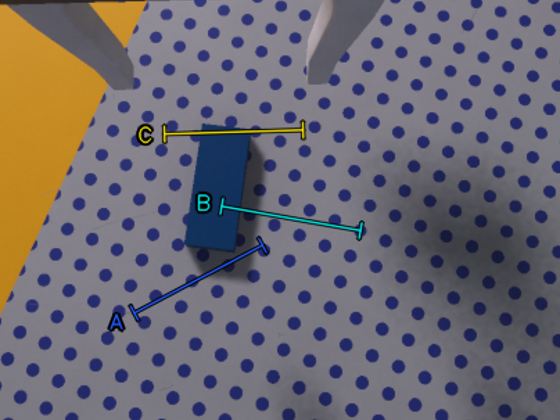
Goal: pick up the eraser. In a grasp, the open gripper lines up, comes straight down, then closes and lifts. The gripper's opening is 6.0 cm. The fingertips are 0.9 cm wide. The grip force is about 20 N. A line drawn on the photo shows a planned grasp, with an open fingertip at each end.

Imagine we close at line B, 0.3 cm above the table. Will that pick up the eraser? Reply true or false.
false
